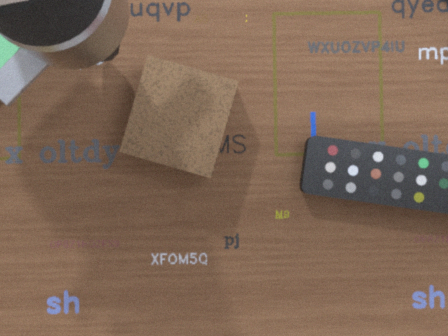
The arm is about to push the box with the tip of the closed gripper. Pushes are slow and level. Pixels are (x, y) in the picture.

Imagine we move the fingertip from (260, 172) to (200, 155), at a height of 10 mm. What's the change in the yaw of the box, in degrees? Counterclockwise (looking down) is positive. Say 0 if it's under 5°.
-22
